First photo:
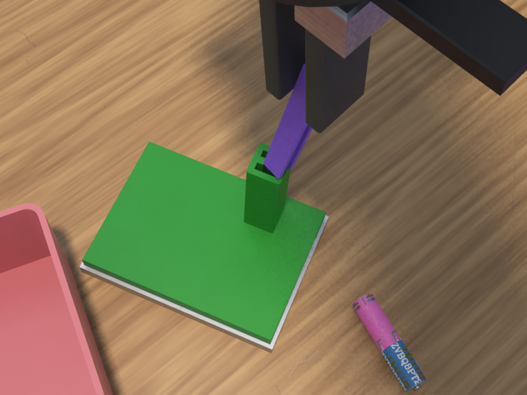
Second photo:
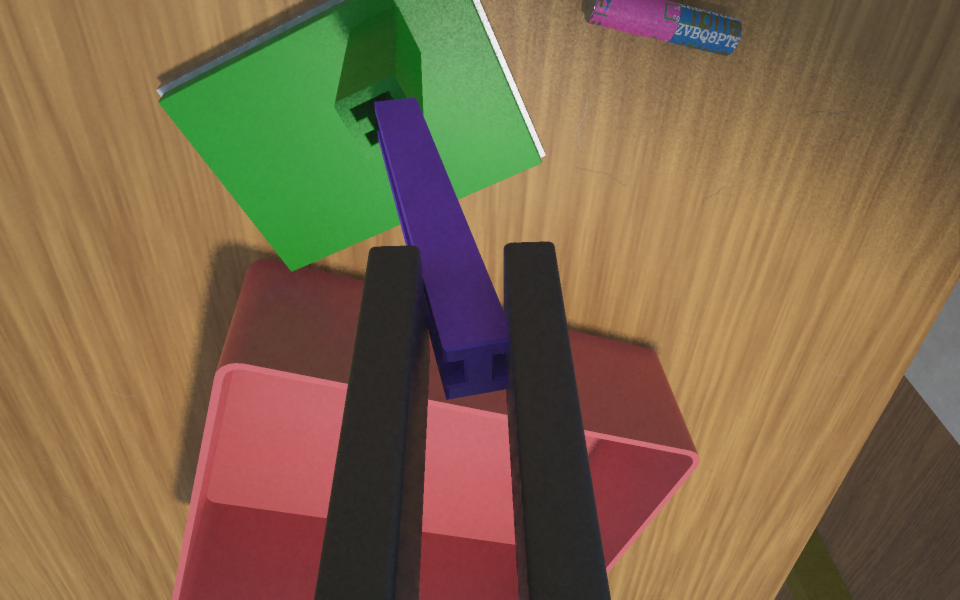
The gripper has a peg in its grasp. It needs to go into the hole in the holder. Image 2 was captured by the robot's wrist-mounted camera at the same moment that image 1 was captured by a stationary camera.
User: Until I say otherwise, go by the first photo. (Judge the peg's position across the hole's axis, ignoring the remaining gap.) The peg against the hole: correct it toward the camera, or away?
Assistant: away

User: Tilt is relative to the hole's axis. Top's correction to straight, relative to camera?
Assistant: 4° away from the camera.

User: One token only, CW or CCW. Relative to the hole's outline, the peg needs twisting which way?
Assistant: CCW

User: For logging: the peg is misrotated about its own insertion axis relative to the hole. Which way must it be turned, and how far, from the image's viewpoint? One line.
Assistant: counterclockwise 23 degrees

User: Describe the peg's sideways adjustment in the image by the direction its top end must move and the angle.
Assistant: Left, 7°

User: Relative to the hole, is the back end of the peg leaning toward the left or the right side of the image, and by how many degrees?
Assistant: Toward the right side, 7 degrees

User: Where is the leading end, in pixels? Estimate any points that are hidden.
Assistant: [278, 165]

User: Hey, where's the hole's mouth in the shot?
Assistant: [269, 163]

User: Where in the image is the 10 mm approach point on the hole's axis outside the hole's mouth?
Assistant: [271, 151]

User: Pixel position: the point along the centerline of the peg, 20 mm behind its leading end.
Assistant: [287, 144]

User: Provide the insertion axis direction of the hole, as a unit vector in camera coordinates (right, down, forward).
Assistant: [-0.04, 0.43, 0.90]

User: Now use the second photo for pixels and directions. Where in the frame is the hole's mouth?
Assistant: [379, 119]

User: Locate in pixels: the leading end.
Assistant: [396, 118]

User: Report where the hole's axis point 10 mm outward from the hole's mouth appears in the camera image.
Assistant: [378, 139]

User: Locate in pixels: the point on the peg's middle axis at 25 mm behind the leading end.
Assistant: [414, 172]

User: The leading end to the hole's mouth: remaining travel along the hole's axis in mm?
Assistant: 2.4 mm

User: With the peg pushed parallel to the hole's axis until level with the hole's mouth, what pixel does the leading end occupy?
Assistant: [396, 114]

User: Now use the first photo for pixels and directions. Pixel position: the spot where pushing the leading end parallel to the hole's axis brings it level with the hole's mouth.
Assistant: [277, 168]

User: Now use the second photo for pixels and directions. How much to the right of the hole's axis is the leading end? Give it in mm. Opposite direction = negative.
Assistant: 3.5

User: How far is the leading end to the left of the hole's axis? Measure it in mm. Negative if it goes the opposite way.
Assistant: -3.5
